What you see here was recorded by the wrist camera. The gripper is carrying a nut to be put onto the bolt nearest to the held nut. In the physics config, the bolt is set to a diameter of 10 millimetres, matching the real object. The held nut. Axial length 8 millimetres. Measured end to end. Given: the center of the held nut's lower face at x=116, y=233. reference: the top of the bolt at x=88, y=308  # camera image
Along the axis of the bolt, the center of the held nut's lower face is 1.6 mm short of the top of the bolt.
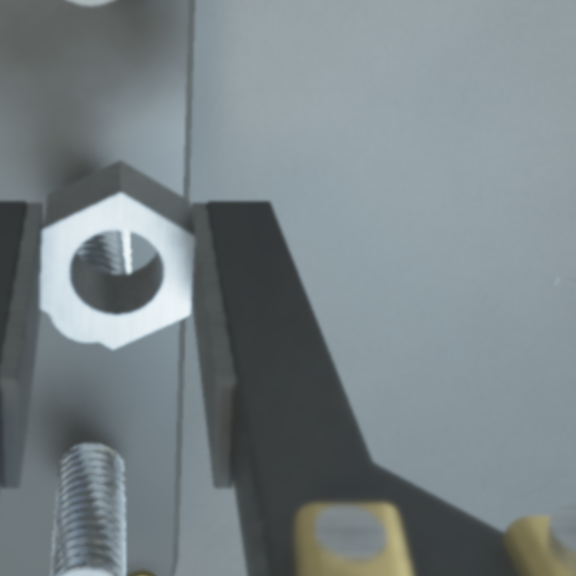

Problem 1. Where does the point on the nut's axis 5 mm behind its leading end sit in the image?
x=116, y=256

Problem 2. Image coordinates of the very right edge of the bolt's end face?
x=129, y=309

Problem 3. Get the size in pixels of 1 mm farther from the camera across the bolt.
7.5

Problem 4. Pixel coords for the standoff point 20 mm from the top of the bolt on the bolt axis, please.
x=83, y=419

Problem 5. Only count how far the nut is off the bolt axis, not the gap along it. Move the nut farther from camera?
Yes

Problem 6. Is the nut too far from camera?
No
